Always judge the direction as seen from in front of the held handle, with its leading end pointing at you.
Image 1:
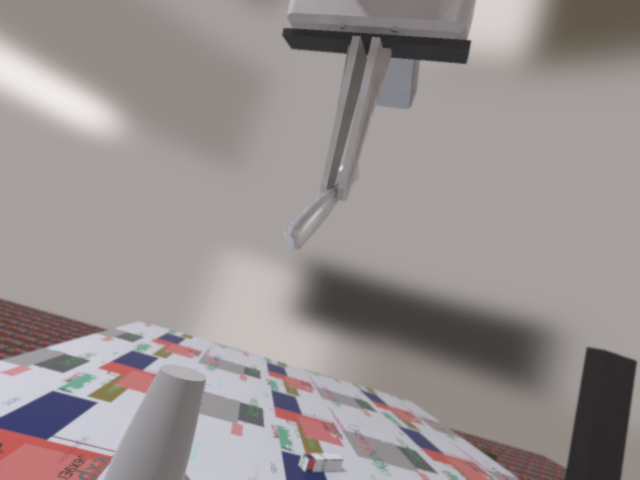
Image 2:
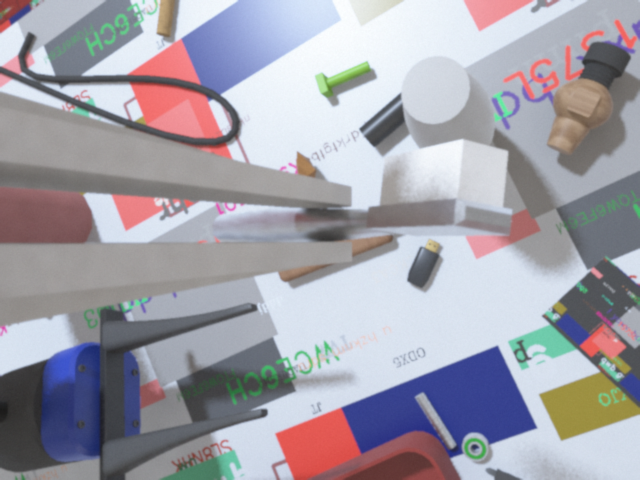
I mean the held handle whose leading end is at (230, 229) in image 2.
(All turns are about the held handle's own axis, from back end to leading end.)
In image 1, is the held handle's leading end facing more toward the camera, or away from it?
toward
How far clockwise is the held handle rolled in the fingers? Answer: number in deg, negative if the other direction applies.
-7
